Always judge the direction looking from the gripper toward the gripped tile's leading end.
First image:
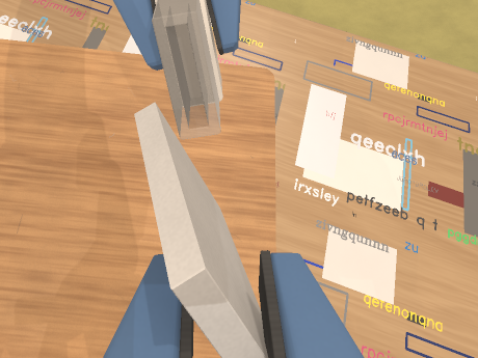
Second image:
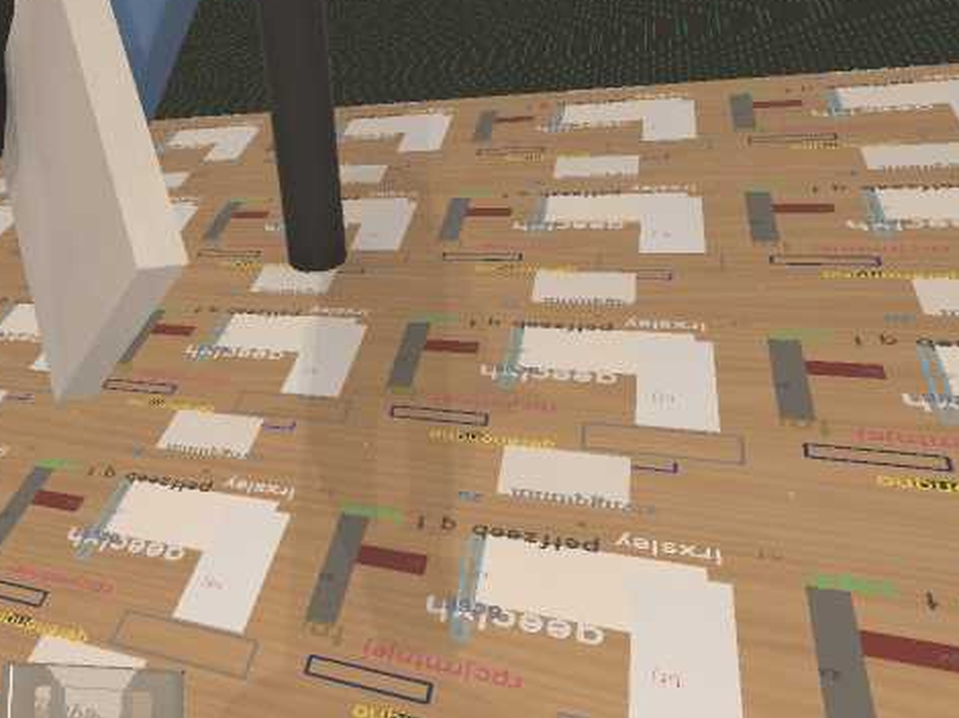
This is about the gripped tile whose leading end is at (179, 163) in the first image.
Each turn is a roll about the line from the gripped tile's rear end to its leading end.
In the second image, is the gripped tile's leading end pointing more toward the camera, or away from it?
toward
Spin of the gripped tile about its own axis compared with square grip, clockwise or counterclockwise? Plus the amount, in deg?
counterclockwise, 26°
